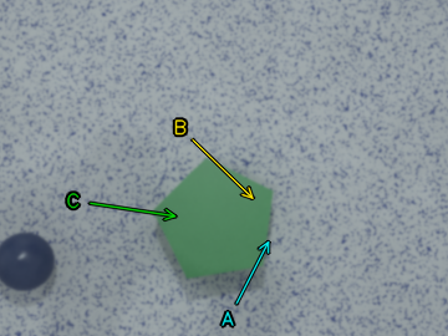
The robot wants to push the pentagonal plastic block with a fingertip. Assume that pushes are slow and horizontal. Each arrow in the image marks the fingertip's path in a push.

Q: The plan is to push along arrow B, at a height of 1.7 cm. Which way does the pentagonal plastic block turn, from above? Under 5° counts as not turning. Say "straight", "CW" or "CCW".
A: CW
